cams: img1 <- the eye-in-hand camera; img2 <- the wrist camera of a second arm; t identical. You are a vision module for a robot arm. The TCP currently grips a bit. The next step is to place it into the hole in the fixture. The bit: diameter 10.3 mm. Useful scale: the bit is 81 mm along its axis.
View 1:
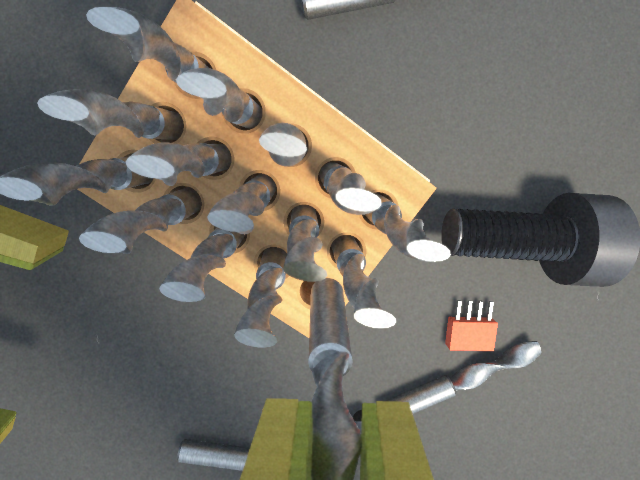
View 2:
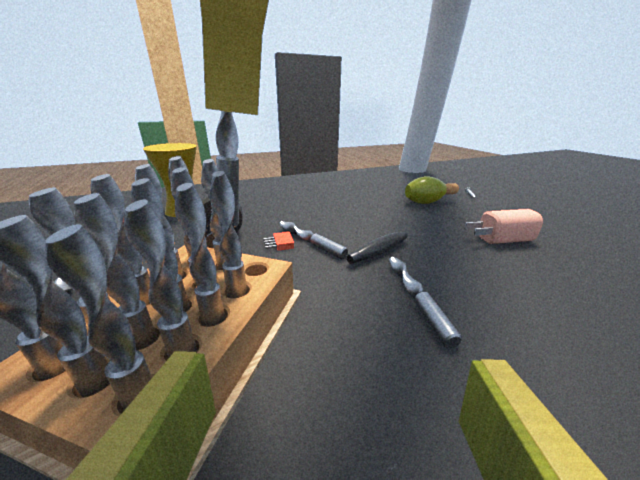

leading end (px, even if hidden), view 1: (327, 291)
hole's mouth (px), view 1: (316, 292)
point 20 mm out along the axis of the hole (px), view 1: (318, 313)
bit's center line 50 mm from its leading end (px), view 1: (332, 408)
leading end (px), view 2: (228, 224)
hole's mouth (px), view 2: (255, 268)
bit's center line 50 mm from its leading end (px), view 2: (226, 125)
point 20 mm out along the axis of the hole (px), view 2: (252, 238)
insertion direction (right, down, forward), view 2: [-0.01, 0.89, 0.46]
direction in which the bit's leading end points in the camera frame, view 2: [-0.13, 0.88, 0.45]
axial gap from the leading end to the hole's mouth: 28.6 mm
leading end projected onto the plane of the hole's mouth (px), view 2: (235, 269)
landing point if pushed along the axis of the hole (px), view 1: (322, 264)
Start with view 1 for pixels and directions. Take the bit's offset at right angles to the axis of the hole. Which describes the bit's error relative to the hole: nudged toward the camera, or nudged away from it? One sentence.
It's nudged toward the camera.
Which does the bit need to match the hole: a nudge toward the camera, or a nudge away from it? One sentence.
It needs a nudge away from the camera.
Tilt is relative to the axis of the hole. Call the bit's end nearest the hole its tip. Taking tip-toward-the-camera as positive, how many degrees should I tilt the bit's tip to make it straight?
-6 degrees
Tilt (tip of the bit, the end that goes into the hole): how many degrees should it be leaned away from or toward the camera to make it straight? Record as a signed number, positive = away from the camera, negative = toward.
6°
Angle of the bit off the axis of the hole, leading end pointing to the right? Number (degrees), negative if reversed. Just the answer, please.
3
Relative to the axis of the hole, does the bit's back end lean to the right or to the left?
left
